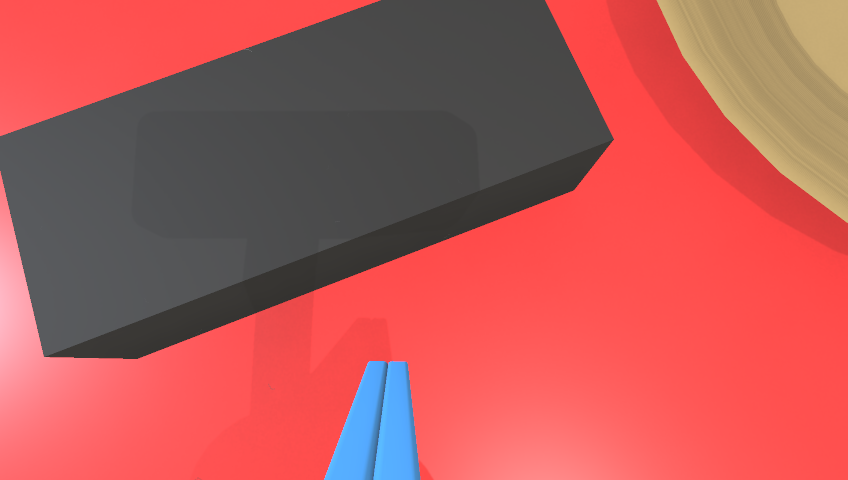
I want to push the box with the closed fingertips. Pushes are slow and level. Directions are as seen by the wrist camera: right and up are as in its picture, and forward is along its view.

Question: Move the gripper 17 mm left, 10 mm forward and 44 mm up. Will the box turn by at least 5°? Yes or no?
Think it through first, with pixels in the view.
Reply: The push goes from [389, 380] to [317, 179].
In the view, it goes mostly up.
The center of mass is at [316, 167]. Projected to the push's height, it's at [304, 147].
The push's line passes through the center of mass.
Pushing up, through the center of mass, slides it with almost no turn.
Answer: No

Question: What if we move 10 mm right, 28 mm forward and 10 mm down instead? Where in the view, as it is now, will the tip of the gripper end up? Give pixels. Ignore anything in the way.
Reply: [434, 391]

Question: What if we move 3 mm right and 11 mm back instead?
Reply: [399, 394]

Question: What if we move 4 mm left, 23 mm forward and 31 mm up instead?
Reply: [381, 237]

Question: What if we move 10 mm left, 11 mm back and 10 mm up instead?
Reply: [336, 344]
